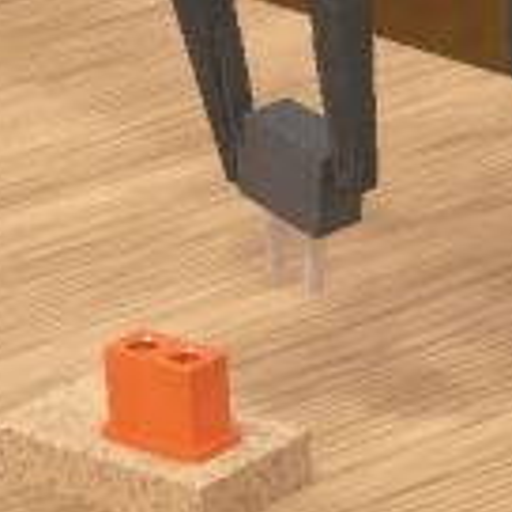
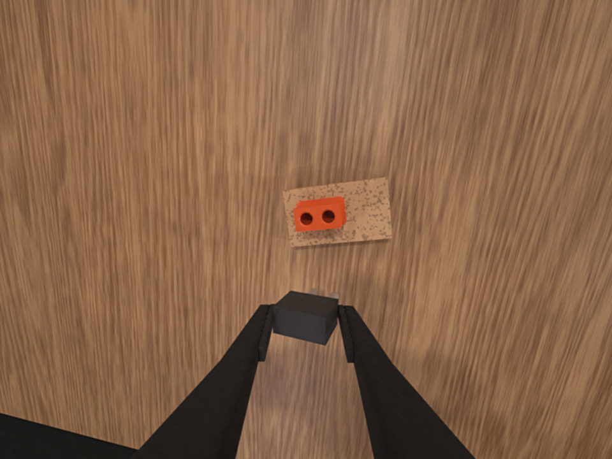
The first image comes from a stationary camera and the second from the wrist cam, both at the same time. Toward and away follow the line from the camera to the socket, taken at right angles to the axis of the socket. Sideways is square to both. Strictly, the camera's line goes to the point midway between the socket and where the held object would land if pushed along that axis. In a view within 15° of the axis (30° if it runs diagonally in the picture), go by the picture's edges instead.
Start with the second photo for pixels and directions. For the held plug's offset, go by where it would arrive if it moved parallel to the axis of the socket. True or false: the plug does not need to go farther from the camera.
True
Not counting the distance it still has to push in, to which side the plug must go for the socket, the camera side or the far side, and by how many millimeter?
To the camera side, 37.6 mm.
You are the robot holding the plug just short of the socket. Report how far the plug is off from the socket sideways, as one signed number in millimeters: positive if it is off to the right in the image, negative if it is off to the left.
+19.1 mm
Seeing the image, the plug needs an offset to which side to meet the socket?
The left
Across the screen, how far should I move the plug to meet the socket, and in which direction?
19.1 mm to the left
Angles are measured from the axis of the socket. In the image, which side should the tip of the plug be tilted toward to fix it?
Left
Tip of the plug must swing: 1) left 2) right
1
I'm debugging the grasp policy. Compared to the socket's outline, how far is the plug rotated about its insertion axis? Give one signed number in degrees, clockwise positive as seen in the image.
8°
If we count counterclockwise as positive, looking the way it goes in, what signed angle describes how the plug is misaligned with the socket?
-8°
